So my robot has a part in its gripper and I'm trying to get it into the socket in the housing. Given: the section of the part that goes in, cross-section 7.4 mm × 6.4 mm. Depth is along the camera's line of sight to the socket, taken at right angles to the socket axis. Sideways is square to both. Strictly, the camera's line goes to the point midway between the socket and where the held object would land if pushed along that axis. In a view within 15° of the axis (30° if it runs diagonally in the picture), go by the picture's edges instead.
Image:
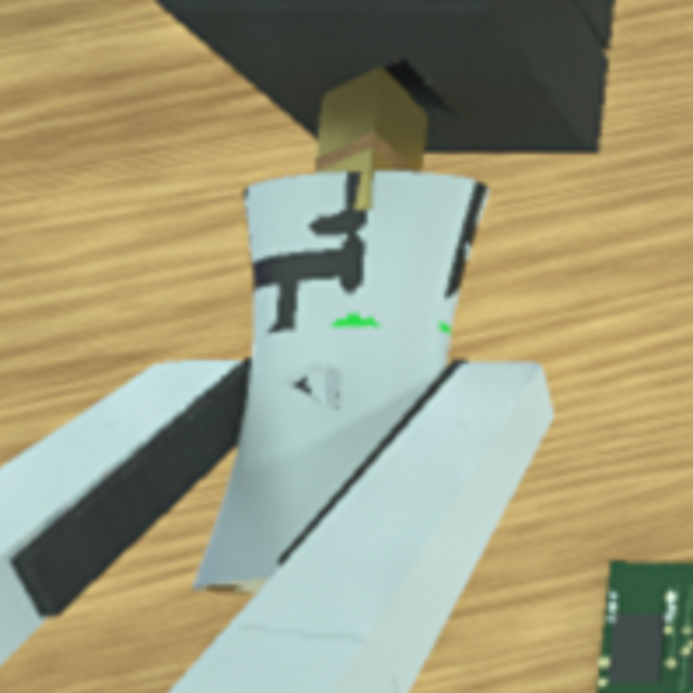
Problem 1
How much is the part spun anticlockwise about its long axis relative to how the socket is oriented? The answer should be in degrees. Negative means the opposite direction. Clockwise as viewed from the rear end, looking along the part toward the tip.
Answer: 0.0
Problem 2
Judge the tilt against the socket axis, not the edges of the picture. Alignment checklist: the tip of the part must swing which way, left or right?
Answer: right
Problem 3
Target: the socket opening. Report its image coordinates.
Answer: x=400, y=89
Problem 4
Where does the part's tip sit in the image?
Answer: x=377, y=91
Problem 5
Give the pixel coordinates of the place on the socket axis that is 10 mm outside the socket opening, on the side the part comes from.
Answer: x=382, y=204
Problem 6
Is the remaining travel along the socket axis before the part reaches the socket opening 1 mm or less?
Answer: Yes
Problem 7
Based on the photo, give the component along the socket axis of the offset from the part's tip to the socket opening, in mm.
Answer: 0 mm
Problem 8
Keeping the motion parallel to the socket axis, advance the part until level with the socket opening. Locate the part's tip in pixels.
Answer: x=378, y=88
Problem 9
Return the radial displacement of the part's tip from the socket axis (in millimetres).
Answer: 2 mm
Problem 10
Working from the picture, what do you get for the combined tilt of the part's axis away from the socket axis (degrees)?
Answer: 2.9°
